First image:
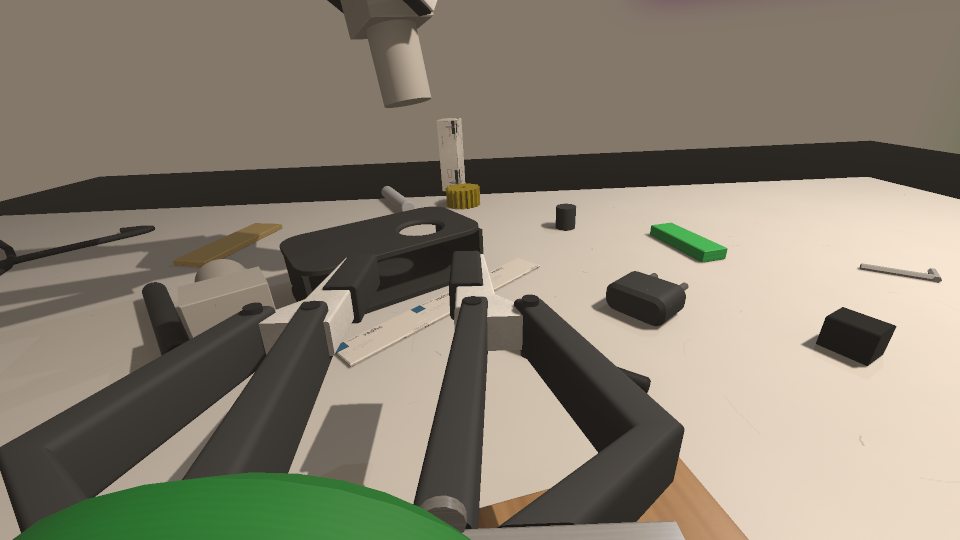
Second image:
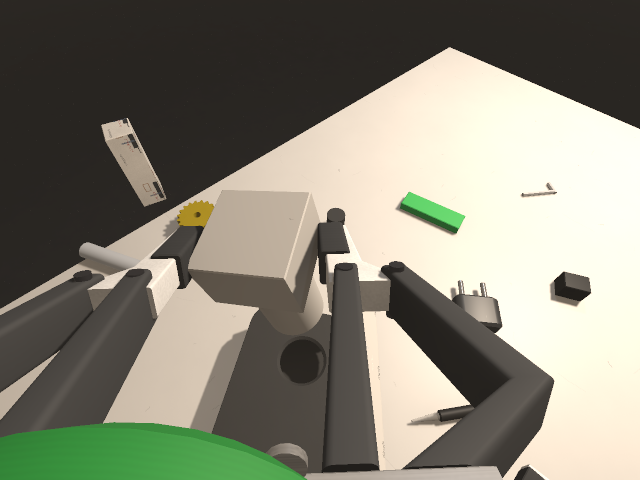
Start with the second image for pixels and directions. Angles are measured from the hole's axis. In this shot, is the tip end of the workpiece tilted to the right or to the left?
It's tilted to the right.
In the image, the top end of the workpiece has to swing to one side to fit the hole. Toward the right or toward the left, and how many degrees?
Toward the right, 11°
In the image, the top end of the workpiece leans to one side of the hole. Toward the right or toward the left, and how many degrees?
Toward the left, 11°
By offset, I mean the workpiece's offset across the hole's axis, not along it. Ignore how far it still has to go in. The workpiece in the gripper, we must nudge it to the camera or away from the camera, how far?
To the camera, 1.5 mm.
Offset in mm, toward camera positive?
-1.5 mm
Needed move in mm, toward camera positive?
1.5 mm
